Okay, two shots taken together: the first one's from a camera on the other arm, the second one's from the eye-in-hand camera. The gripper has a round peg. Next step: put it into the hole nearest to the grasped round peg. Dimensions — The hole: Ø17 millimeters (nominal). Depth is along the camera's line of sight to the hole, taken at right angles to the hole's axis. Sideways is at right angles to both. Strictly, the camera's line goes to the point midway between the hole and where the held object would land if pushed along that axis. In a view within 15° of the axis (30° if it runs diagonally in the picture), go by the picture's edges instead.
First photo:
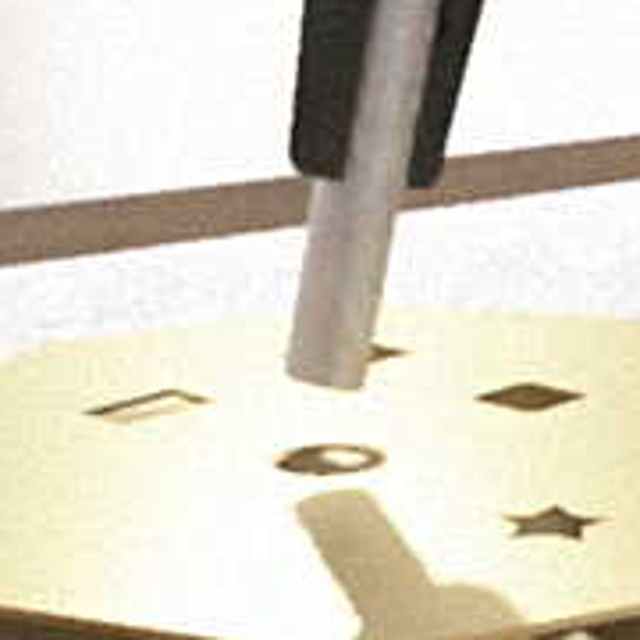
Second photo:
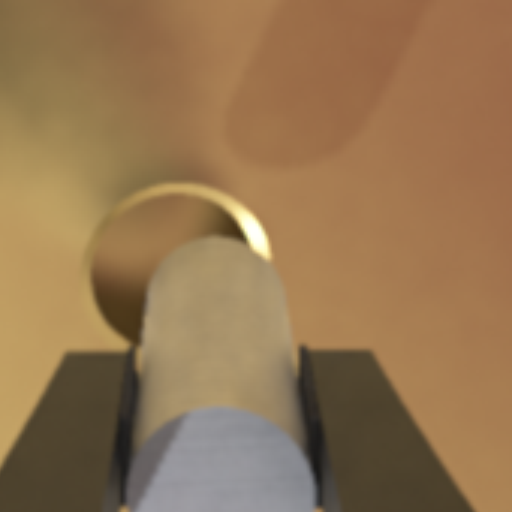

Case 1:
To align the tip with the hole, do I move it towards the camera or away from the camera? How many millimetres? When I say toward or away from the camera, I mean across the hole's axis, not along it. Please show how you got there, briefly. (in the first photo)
The first photo: tip at [324, 380], hole at [329, 459]
The second photo: tip at [216, 304], hole at [175, 276]
Let g be the gap along the axis, d the offset away from the first photo's camera, and s the offset to the right in the first photo
s ≈ -0.2 mm
In the first photo it looks 11.9 mm out along the axis: 0.96 g + 0.3 d = 11.9
In the second photo it looks 1.9 mm across the axis (right is positive): -0.92 d - 0.4 s = 1.9
Solving: g = 13.0 mm, d = -2.0 mm
Answer: away, 2.0 mm
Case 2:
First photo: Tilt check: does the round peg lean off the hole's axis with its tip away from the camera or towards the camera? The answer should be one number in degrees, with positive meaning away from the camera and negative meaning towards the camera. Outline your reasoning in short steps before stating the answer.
If it were straight, the round peg would be seen about 75° from end-on
It's seen about 78° from end-on
Its rear end leans 78 - 75 = 3° away from the camera, so its tip points towards the camera
Answer: -3
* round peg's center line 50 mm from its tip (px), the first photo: [385, 41]
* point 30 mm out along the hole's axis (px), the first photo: [319, 266]
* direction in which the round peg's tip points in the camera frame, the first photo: [-0.20, 0.91, 0.35]
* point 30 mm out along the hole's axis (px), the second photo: [240, 385]
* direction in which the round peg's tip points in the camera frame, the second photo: [0.11, -0.10, 0.99]
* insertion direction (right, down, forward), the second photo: [-0.09, -0.20, 0.98]
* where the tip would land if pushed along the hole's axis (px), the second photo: [189, 261]
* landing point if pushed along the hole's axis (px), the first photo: [328, 463]
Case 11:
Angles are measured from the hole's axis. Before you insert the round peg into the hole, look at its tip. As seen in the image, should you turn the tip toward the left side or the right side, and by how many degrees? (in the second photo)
The left side, 7 degrees
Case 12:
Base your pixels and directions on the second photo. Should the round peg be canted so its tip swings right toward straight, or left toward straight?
Left
